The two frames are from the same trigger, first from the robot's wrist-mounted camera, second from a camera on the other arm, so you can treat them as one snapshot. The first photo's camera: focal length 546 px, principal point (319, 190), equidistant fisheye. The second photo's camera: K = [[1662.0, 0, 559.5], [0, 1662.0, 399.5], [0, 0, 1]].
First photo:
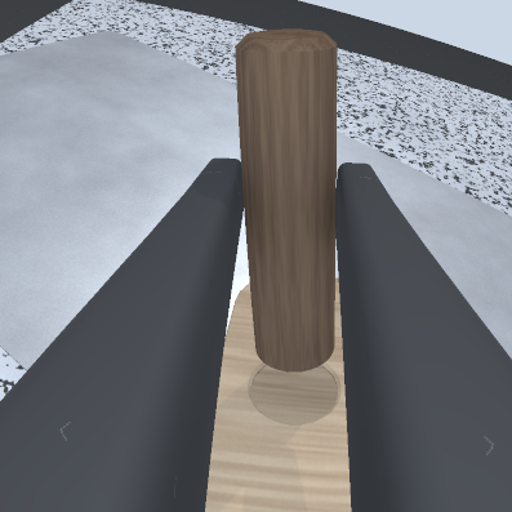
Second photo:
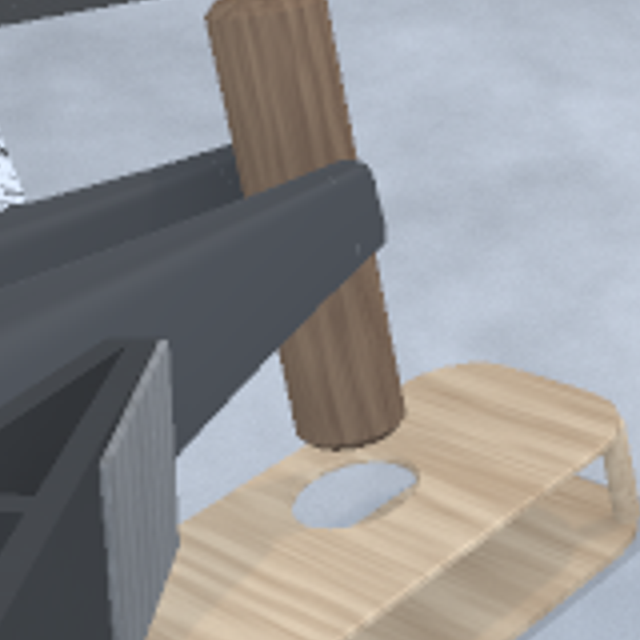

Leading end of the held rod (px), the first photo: (295, 351)
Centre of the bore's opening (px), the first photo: (294, 387)
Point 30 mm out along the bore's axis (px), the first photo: (297, 298)
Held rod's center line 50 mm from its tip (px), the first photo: (288, 155)
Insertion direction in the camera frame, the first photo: [-0.05, 0.86, 0.51]
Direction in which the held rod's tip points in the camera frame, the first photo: [0.00, 0.91, 0.41]
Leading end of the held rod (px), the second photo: (353, 432)
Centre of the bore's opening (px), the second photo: (352, 489)
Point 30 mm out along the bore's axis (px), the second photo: (310, 336)
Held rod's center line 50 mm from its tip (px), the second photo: (294, 145)
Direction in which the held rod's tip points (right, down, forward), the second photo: [0.14, 0.92, 0.38]
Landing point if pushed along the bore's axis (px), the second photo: (366, 479)
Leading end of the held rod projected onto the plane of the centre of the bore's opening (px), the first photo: (294, 376)
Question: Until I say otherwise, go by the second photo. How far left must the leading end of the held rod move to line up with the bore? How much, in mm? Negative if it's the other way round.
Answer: 2.7
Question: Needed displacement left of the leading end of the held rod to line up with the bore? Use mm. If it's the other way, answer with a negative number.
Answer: 2.7
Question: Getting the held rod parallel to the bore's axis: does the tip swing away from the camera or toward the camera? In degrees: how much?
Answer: Away, 7°
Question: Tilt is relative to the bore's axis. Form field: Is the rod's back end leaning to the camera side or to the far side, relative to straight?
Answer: The back end leans 7° to the far side.
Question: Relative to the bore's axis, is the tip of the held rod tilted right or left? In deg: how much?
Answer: Left, 3°
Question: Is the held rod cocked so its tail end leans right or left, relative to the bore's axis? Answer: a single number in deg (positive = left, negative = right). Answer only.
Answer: -3
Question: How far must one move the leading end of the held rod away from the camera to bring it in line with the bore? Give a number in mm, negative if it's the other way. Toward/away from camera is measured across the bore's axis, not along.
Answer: -2.2
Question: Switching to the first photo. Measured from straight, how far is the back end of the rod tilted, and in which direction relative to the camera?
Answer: 7°, away from the camera
